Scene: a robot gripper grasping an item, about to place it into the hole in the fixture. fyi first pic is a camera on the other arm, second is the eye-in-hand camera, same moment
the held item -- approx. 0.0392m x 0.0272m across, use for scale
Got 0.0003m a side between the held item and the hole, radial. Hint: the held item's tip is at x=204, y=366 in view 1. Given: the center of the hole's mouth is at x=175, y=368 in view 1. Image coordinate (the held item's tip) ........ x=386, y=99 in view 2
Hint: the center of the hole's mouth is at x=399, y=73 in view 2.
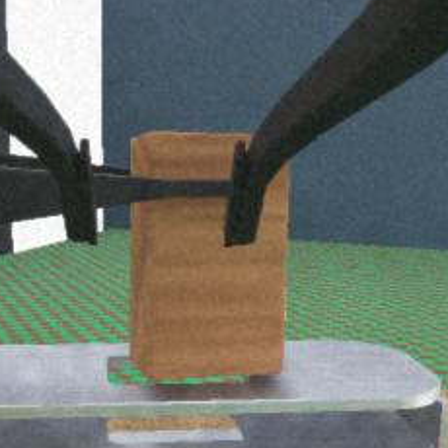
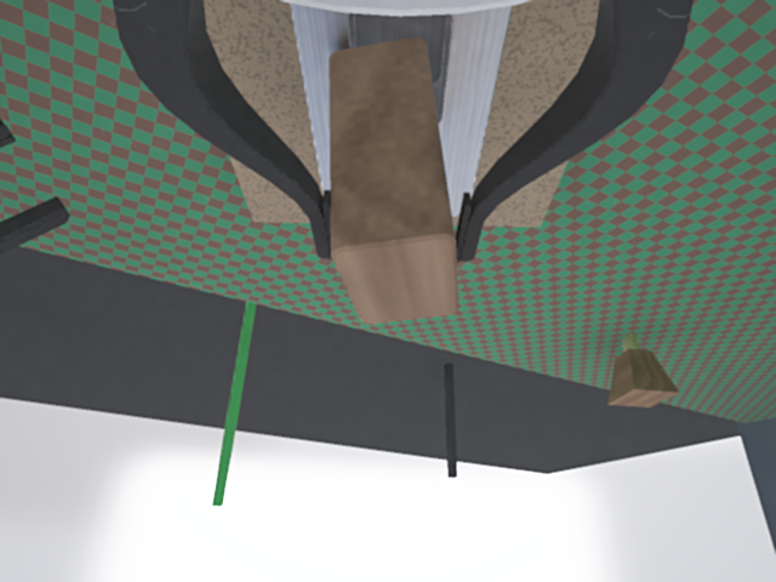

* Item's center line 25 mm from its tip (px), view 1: x=205, y=279
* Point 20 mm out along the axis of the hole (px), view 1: x=176, y=301
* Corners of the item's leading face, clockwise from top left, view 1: x=130, y=360, x=250, y=355, x=283, y=373, x=150, y=379
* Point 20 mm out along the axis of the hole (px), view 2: x=398, y=123
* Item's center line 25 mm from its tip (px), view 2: x=391, y=162
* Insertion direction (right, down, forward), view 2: [0.02, -0.88, 0.48]
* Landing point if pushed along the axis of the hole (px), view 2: x=386, y=95
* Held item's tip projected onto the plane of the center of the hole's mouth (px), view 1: x=204, y=371
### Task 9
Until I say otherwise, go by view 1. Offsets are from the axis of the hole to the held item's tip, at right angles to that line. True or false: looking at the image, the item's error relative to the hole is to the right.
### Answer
True
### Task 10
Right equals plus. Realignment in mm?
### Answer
-8.3 mm
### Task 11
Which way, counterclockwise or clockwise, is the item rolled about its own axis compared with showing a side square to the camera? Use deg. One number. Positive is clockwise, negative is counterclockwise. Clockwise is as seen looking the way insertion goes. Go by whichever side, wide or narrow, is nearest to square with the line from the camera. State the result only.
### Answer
-17
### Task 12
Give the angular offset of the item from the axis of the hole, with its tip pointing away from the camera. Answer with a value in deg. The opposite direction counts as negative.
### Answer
-5
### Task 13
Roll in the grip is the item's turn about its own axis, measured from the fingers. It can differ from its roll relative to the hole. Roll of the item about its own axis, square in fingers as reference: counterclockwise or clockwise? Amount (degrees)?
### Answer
8° counterclockwise
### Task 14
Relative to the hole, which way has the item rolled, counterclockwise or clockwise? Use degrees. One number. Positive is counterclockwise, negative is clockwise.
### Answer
8
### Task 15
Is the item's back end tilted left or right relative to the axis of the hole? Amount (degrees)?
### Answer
0°
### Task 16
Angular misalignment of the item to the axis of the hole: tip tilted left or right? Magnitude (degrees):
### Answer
0°
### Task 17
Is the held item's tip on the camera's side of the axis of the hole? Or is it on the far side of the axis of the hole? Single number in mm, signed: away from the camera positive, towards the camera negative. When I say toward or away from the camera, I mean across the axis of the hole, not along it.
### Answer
-2.7
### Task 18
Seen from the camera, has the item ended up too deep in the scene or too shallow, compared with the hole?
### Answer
Too shallow
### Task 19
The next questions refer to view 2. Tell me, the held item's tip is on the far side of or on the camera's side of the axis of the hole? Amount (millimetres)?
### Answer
7.9 mm to the far side
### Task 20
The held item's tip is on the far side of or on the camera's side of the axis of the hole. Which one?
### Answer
Far side
